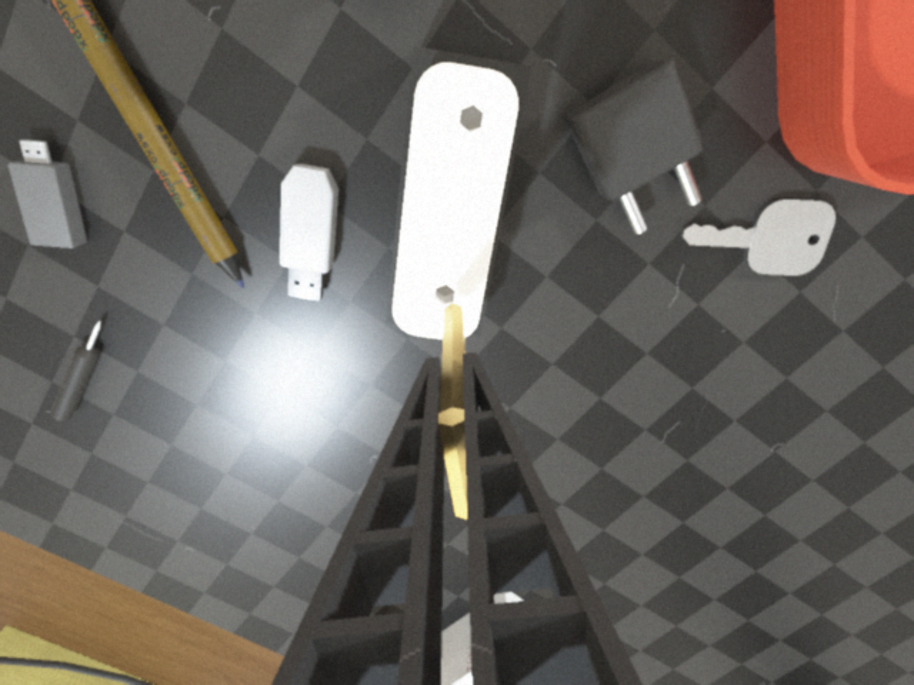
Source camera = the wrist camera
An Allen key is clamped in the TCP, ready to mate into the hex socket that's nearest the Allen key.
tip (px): (453, 311)
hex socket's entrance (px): (444, 294)
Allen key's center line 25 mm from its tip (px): (454, 349)
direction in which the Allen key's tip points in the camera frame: [-0.01, -0.44, 0.90]
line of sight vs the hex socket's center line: 21 degrees
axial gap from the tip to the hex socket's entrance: 7.2 mm
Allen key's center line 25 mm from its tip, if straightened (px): (452, 349)
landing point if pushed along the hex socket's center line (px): (454, 302)

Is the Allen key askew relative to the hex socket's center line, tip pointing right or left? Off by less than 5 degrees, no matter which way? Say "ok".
ok

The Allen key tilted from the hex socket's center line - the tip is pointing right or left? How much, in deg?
1 degree left

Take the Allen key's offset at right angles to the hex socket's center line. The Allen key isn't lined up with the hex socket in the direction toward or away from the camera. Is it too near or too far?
Too far

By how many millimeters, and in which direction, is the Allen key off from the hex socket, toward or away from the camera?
2.4 mm away from the camera

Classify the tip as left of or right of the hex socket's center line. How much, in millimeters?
3.1 mm right

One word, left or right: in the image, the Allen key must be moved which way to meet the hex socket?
left

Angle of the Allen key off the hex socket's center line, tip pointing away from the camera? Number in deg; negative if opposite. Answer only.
0

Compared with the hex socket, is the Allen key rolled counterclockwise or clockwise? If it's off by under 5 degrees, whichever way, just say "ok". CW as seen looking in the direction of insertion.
counterclockwise

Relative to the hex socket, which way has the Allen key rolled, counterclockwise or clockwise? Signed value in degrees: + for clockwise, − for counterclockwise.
-17
